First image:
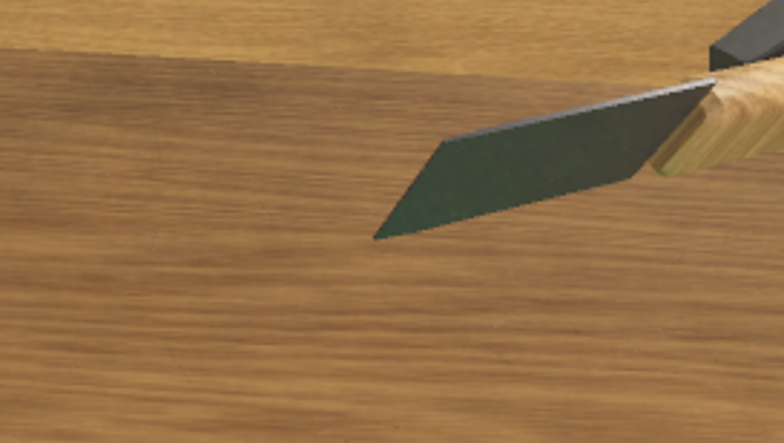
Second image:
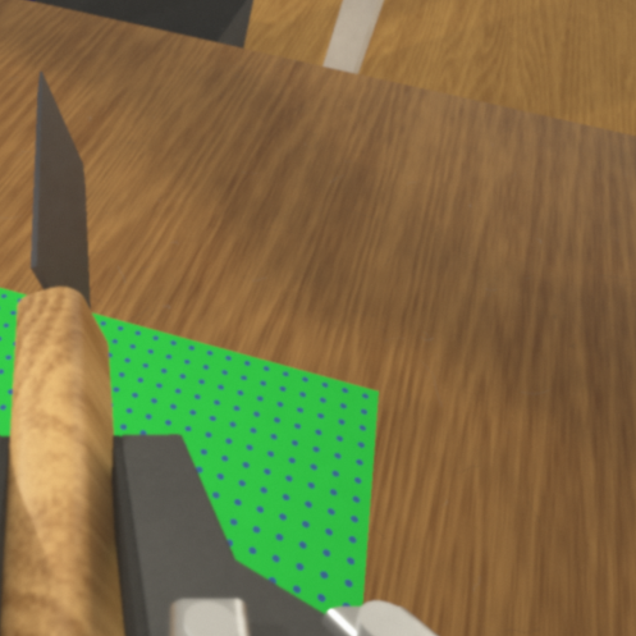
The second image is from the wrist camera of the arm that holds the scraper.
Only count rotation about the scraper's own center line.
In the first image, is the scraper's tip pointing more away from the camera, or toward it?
toward

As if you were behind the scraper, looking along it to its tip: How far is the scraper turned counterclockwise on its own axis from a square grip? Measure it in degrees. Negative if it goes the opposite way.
21

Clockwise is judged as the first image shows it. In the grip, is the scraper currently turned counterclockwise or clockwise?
clockwise
